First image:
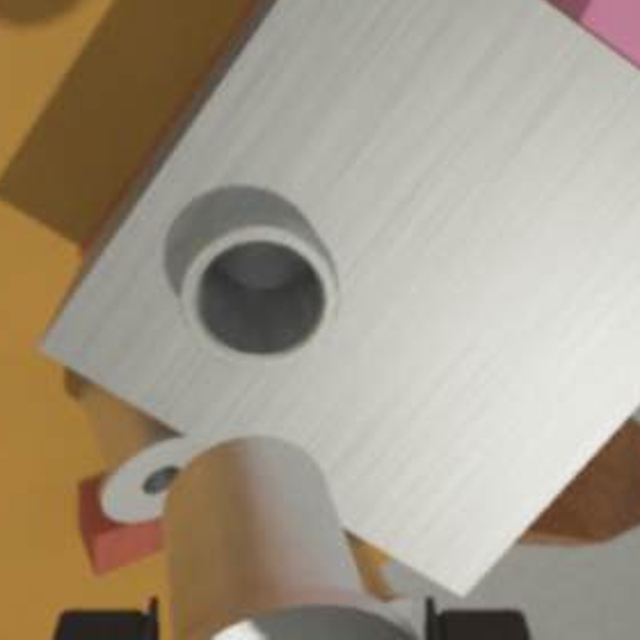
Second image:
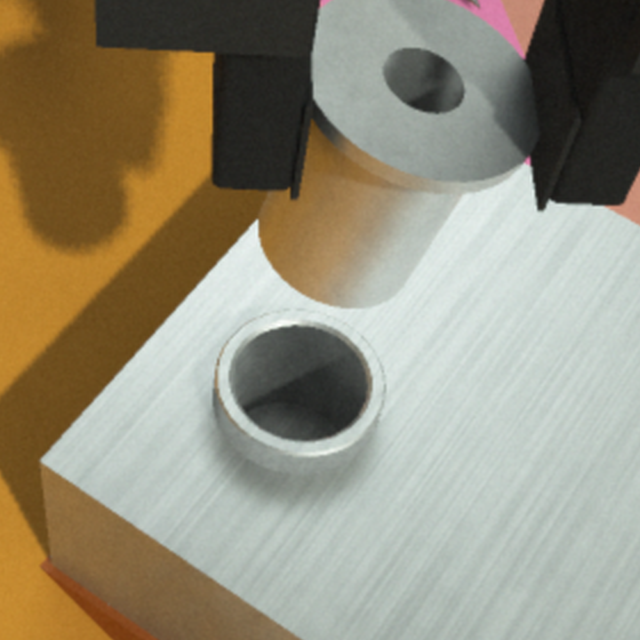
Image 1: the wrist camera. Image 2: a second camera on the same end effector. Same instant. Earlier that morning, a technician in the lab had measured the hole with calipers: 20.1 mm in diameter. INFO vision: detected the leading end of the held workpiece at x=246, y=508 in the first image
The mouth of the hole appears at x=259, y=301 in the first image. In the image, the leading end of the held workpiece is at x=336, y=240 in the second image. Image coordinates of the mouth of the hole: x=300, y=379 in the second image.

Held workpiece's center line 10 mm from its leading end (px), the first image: x=260, y=572
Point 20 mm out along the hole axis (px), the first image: x=254, y=371
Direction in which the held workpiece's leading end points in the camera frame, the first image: [-0.20, -0.27, 0.94]
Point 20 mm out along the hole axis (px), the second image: x=316, y=302
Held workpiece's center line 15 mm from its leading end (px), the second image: x=379, y=161
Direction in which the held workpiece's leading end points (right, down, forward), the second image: [-0.26, 0.51, 0.82]
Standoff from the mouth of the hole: 40.7 mm
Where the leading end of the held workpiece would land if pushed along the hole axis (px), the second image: x=300, y=409
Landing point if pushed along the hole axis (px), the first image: x=258, y=331
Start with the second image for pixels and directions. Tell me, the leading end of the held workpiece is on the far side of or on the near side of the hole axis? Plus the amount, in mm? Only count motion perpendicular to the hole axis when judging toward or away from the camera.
5.2 mm to the near side
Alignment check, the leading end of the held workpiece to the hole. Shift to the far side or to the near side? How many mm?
5.2 mm to the far side
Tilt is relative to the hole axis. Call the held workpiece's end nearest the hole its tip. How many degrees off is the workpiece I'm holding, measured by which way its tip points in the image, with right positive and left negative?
-11.1°
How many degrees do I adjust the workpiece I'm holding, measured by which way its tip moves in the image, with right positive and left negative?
11.1°
